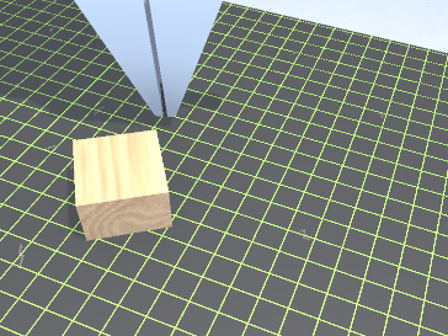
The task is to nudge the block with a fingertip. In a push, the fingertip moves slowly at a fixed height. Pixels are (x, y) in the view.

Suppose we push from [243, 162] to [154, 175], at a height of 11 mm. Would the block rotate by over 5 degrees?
No
